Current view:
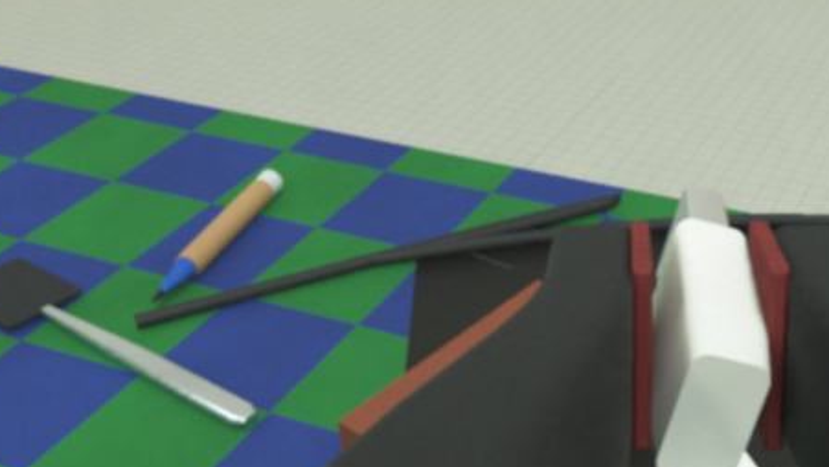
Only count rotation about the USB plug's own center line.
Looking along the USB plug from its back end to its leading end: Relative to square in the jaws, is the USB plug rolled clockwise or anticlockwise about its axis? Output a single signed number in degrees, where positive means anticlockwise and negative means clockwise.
-16
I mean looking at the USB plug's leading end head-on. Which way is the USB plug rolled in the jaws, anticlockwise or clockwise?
Anticlockwise
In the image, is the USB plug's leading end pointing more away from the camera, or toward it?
Away
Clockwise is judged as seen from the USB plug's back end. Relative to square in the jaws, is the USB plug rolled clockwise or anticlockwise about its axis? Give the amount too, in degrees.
Clockwise, 16°
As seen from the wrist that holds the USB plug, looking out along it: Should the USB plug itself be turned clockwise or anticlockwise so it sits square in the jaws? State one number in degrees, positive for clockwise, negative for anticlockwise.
-16
